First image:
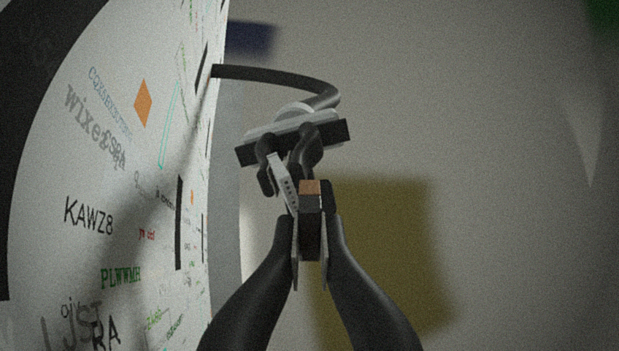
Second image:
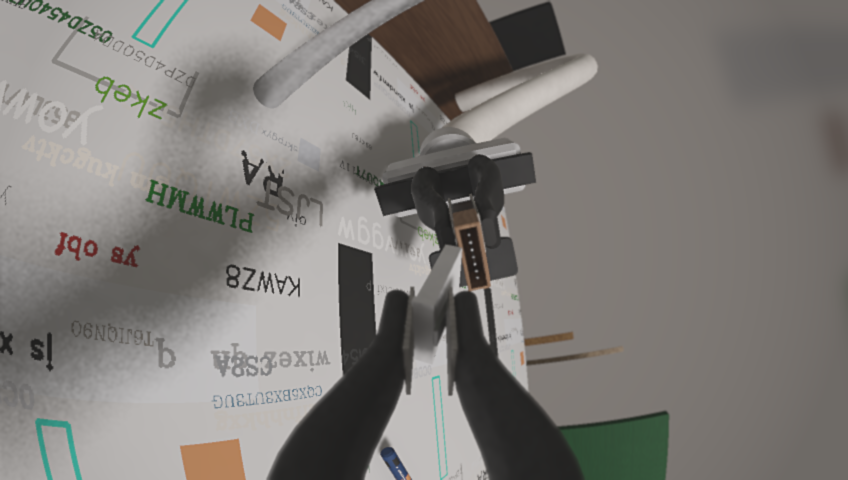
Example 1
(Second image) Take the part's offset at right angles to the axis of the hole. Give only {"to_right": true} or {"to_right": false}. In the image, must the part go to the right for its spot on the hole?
{"to_right": true}

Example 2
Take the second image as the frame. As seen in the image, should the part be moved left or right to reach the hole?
Right

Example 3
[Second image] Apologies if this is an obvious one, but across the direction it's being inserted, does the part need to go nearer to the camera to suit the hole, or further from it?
nearer

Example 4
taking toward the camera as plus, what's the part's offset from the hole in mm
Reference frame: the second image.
-2.7 mm

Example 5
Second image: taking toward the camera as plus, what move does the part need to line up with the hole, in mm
+2.7 mm

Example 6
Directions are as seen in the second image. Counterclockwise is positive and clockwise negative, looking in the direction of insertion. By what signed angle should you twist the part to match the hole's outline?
+15.1°

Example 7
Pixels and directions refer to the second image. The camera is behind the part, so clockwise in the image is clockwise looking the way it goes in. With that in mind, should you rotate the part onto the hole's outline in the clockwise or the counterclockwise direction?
Rotate it in the counterclockwise direction.

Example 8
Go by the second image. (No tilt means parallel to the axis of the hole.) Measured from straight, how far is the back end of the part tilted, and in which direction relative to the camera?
2.0°, away from the camera

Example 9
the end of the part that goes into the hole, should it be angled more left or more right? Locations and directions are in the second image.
left

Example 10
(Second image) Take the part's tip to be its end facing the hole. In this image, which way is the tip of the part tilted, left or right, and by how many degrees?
Right, 19.5 degrees
